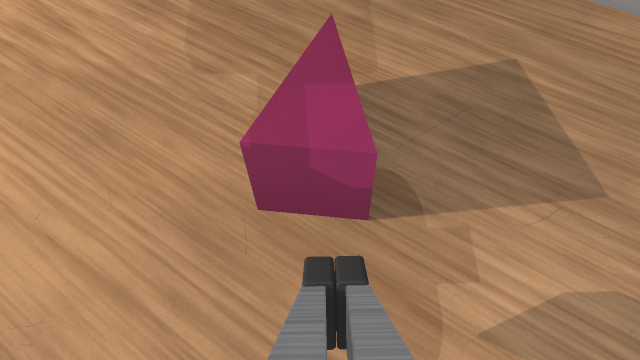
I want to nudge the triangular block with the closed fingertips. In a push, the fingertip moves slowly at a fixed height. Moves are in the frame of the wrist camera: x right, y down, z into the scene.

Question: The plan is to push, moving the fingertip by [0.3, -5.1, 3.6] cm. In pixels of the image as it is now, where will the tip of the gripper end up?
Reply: [338, 124]

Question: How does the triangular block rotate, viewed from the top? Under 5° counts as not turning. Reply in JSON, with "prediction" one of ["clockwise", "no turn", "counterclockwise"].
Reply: {"prediction": "counterclockwise"}

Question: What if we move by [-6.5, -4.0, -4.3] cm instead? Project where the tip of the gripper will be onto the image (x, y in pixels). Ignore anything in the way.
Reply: [0, 131]

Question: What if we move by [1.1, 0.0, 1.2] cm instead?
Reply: [369, 277]
